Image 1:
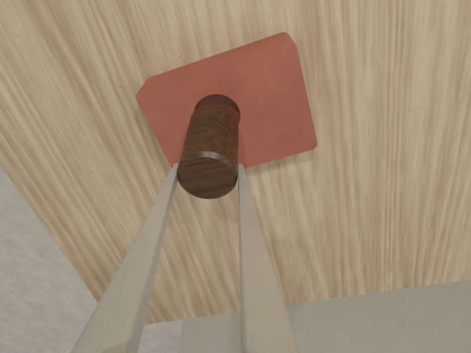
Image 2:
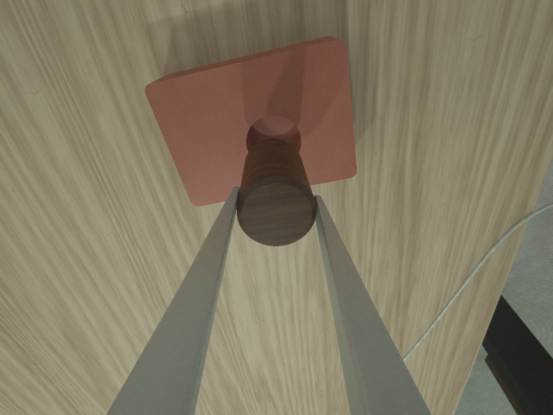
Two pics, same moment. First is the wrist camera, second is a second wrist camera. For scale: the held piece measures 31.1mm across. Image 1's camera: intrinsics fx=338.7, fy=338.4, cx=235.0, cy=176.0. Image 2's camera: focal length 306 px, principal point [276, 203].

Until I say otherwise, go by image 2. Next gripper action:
Tilt the held piece's back end 4.5 degrees farther from the camera, pivoting on its tip. Move the held piece 0.005 m closer to the camera. Then push it straight in.
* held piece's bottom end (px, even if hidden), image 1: [214, 124]
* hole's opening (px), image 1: [216, 116]
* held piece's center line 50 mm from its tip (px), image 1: [207, 171]
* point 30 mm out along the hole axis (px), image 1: [214, 136]
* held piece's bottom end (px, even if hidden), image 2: [273, 165]
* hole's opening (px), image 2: [273, 142]
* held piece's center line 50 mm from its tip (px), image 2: [276, 208]
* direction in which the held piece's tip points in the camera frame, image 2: [-0.03, -0.45, 0.89]
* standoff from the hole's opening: 0.022 m
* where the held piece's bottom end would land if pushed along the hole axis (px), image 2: [273, 150]
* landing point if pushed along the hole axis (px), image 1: [216, 110]
